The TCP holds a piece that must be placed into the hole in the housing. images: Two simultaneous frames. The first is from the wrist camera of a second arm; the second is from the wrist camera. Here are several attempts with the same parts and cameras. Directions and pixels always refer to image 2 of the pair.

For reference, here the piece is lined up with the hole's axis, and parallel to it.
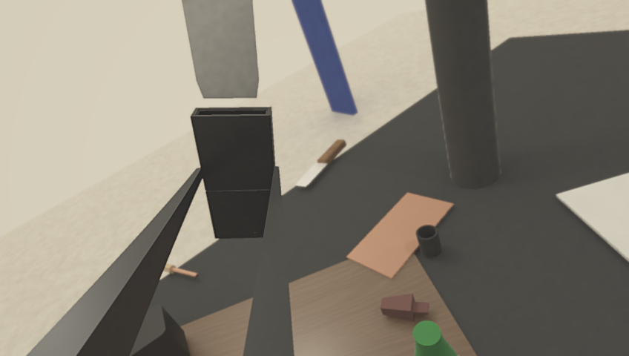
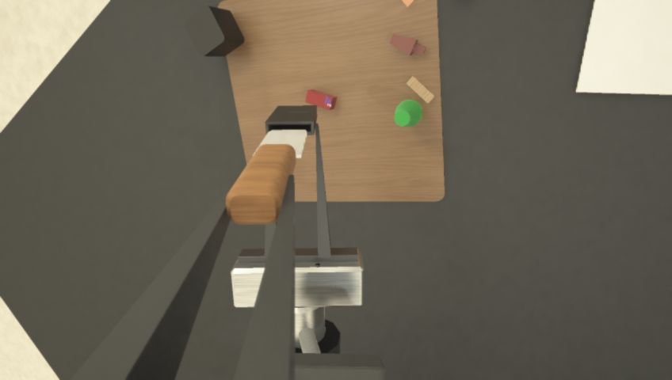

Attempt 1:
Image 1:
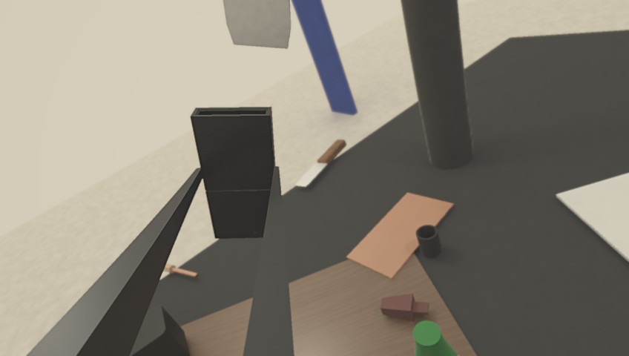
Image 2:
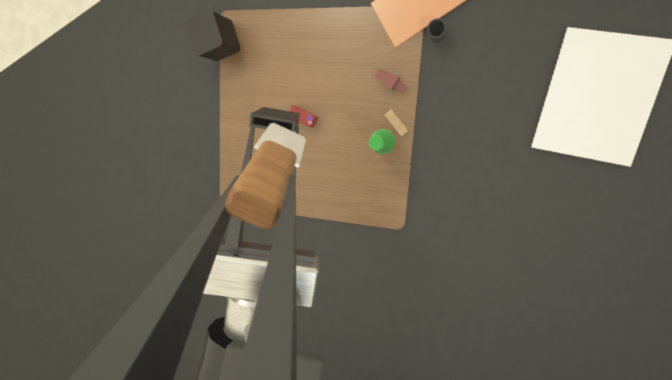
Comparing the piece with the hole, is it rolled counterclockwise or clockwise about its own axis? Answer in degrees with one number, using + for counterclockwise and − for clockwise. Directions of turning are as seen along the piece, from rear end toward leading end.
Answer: -15.8
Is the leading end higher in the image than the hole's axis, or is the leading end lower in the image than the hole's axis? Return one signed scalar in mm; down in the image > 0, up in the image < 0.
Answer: +1.5
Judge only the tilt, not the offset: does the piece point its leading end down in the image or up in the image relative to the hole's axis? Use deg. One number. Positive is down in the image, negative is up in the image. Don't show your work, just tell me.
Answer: -5.2
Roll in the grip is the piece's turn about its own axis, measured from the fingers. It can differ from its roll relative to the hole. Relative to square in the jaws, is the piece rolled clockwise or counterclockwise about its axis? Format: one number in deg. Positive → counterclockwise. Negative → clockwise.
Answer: -26.2
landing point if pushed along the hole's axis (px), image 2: [291, 125]
